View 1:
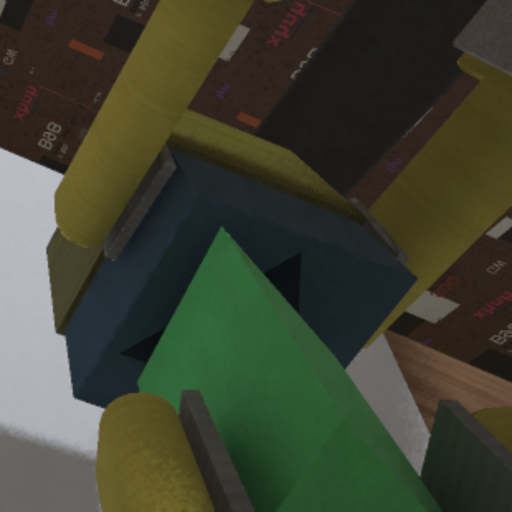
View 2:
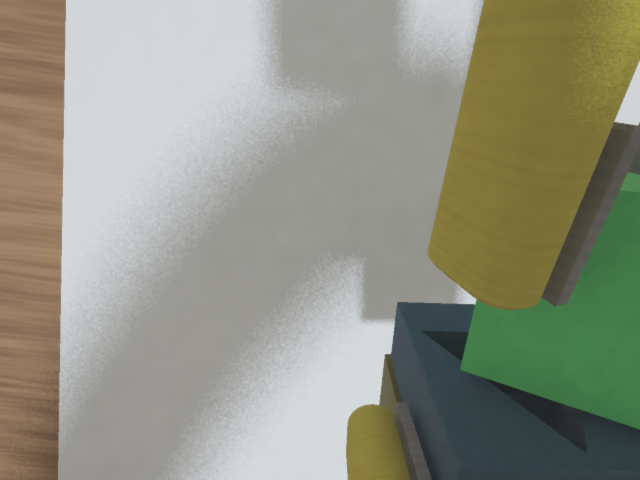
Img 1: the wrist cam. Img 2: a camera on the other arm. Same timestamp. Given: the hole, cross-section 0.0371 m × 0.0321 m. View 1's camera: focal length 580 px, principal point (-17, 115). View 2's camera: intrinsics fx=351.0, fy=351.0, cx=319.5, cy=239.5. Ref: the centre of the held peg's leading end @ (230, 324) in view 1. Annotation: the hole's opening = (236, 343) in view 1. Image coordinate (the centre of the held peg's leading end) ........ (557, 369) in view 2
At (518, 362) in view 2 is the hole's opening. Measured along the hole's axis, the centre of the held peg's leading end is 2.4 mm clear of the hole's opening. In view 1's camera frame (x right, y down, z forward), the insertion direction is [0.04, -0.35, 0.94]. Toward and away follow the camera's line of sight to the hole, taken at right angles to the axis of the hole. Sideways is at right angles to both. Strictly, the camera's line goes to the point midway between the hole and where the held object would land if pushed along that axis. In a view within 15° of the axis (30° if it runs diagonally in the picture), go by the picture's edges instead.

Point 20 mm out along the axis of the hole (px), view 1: (285, 438)
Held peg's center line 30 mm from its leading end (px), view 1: (311, 484)
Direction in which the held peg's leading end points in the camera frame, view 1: [0.05, -0.34, 0.94]
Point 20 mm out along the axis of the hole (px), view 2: (541, 280)
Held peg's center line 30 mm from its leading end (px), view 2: (607, 228)
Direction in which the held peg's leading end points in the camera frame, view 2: [-0.04, 0.93, 0.36]
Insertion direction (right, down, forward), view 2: [-0.03, 0.93, 0.36]
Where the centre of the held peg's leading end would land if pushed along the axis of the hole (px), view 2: (554, 378)
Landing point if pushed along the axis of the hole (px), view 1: (225, 315)

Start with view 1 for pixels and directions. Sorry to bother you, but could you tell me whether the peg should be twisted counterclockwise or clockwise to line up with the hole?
Clockwise

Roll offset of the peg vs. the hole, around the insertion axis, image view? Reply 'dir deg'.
ccw 34

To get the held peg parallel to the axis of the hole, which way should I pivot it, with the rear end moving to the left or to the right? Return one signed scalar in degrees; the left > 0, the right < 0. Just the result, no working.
-1

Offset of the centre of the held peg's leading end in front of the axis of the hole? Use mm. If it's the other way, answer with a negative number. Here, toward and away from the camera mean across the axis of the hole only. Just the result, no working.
6.8

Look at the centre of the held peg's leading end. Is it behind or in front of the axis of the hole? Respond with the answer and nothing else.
In front
